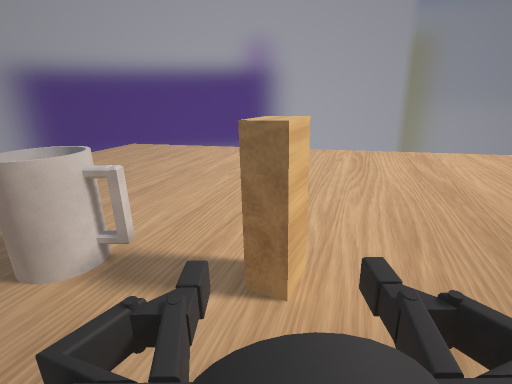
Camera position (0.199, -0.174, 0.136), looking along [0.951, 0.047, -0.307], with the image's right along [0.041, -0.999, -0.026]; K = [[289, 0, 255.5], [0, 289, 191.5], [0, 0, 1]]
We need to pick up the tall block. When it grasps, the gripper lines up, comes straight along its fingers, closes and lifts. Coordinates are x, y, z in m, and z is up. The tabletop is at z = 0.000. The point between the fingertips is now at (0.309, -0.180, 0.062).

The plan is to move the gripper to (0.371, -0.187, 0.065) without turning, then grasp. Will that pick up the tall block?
No.

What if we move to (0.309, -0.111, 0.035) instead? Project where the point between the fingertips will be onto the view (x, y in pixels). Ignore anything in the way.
(139, 322)

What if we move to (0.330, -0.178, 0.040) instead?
(277, 289)

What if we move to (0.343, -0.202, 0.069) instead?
(322, 227)
